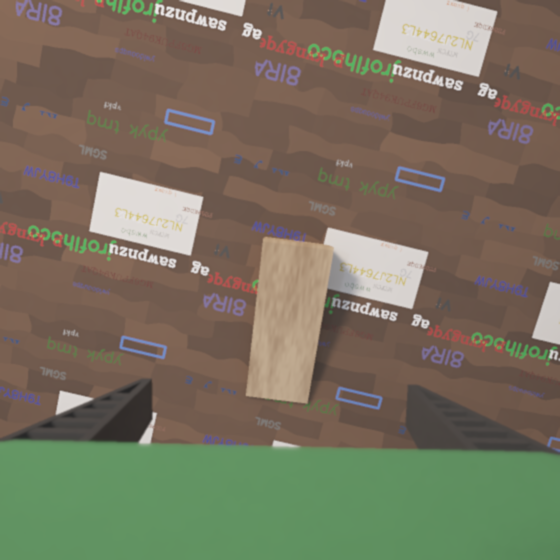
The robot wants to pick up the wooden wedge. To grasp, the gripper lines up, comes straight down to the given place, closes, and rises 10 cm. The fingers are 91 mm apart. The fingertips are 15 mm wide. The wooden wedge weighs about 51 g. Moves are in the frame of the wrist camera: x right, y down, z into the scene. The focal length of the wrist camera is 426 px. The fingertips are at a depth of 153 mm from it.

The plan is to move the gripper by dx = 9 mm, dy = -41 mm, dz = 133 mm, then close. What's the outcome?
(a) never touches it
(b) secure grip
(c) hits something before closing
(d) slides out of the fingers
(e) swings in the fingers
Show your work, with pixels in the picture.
Open fingertips: (224, 282) and (360, 285)
Their height above the table: 14 mm
Way in: clear.
The fingers overlap it by 12 mm from their tips.
Width at the pads: 45 mm
Once gripped, the pads press on it about 5° from head-on.
Weight: about 51 g
Center of mass: (289, 302), 14 mm horizontally from the middle of where it's gripped
The pads can hold that.
Answer: b
